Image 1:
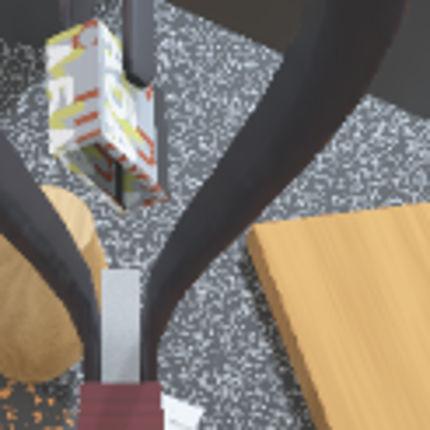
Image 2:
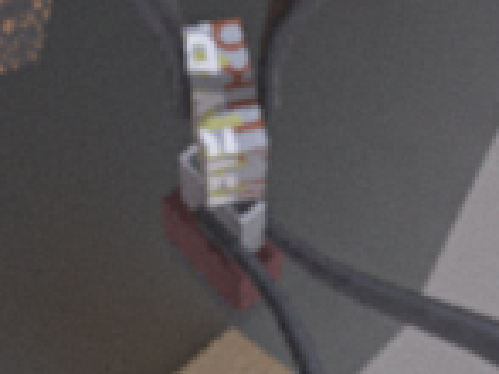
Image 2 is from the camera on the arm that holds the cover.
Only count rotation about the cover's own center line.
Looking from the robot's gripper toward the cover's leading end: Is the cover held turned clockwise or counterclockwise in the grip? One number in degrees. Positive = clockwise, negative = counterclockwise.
-11
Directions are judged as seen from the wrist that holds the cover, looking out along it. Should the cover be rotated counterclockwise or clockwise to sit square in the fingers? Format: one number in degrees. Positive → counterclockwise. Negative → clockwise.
-11
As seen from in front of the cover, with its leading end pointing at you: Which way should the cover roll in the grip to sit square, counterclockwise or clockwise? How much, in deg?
counterclockwise, 11°
